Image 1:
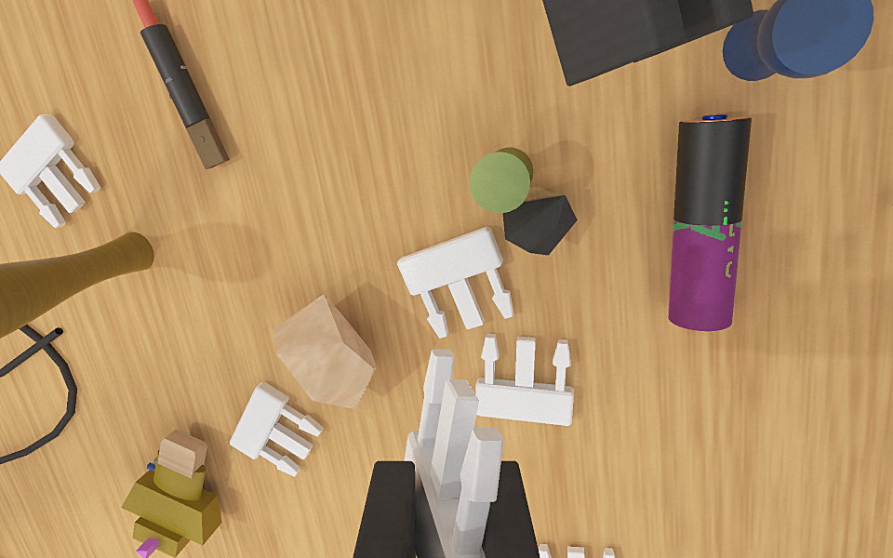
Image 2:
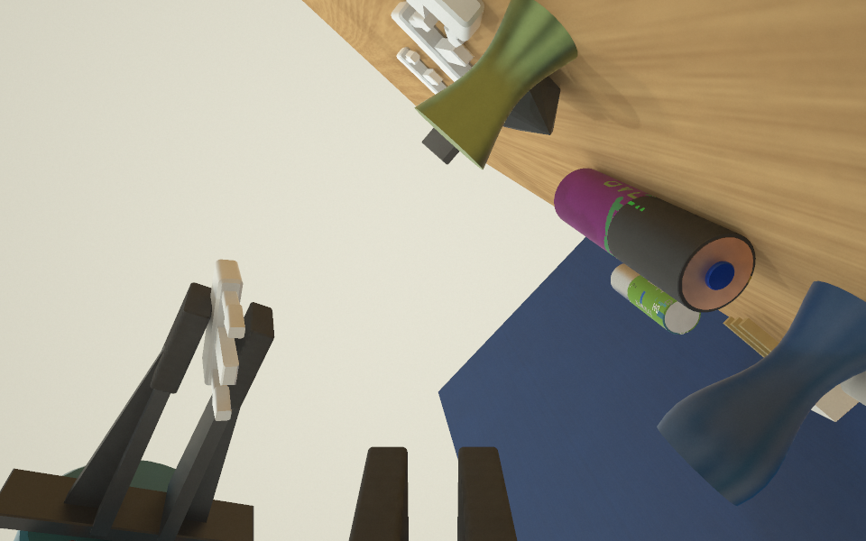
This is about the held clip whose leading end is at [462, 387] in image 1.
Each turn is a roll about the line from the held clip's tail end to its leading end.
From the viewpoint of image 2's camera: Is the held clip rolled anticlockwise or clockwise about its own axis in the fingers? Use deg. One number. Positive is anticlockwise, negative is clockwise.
14
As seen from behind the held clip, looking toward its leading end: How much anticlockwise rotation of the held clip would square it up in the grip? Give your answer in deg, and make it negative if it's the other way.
14
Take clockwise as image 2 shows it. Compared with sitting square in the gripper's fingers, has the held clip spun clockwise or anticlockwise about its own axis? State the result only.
Anticlockwise
